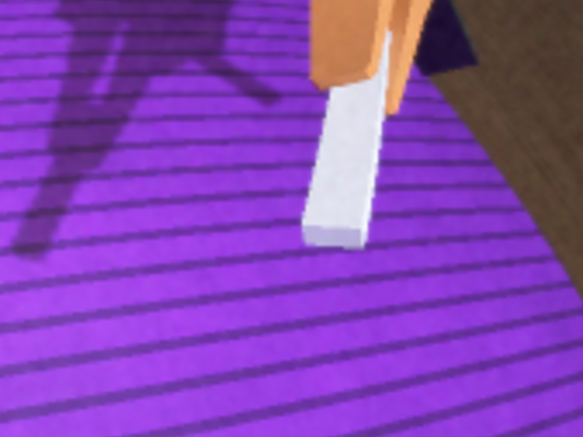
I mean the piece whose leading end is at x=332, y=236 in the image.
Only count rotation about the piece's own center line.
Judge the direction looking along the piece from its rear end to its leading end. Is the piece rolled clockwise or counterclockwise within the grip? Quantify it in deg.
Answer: counterclockwise, 17 deg
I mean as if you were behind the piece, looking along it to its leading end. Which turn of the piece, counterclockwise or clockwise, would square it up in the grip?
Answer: clockwise
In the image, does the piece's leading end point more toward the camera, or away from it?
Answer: toward
